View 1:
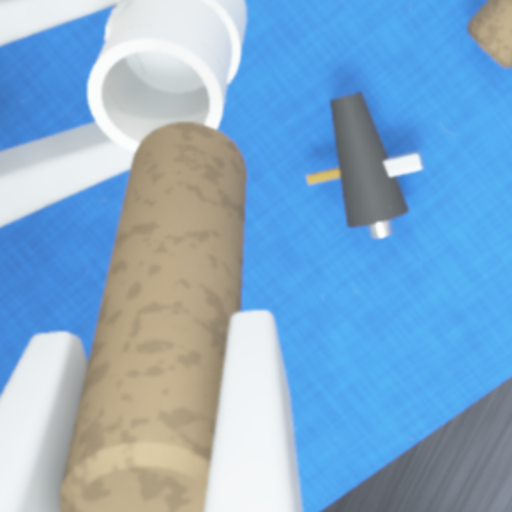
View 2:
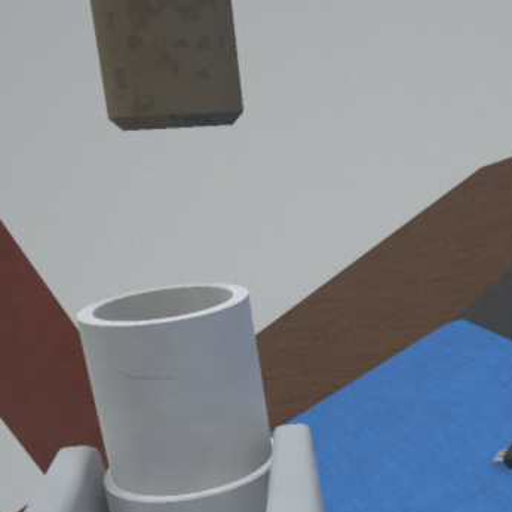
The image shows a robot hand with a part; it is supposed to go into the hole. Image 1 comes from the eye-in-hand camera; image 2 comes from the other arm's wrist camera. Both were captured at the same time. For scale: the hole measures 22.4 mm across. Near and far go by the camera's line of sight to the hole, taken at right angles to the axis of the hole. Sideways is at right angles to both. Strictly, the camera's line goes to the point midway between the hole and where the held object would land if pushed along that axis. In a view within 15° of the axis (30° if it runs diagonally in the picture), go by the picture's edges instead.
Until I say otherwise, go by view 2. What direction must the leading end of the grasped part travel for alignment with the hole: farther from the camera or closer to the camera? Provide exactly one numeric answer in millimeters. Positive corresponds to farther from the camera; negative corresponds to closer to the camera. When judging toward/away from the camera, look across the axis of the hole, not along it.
-7.1

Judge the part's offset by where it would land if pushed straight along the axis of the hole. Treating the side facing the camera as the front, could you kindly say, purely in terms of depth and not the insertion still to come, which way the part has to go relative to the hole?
Toward the front

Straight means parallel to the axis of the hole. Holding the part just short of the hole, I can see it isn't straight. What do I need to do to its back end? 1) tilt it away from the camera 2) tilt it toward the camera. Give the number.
2

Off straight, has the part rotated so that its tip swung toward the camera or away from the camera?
Toward the camera

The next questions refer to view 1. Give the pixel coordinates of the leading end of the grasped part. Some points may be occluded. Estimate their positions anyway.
(190,166)

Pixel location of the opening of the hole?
(155,100)

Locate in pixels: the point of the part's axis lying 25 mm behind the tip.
(181,238)

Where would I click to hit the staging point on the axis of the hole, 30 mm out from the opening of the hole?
(133,170)

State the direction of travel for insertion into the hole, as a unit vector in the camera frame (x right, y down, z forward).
[-0.10, -0.56, 0.82]

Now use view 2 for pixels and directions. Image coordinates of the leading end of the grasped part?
(178,128)

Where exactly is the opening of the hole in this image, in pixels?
(164,302)

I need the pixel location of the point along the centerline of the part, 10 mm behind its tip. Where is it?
(170,62)

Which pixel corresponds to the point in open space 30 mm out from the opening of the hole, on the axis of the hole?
(128,109)

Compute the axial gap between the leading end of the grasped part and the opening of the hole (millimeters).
26.5

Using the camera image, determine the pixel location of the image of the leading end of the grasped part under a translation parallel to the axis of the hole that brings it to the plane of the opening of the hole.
(205,288)

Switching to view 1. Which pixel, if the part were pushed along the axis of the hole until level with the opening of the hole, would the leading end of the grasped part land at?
(204,105)
